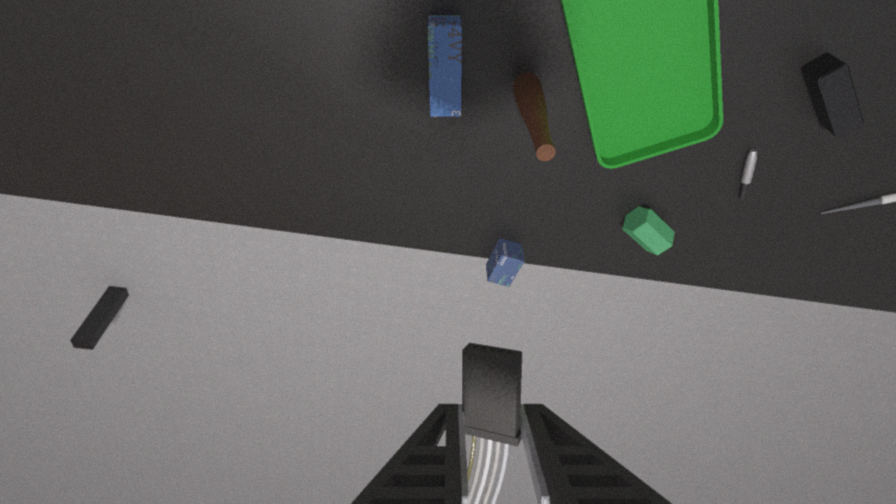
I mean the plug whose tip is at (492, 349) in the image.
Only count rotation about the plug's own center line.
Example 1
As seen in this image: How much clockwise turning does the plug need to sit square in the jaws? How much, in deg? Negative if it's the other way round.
-23
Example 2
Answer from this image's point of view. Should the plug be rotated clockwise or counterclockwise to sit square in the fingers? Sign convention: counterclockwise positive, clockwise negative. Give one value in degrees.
23
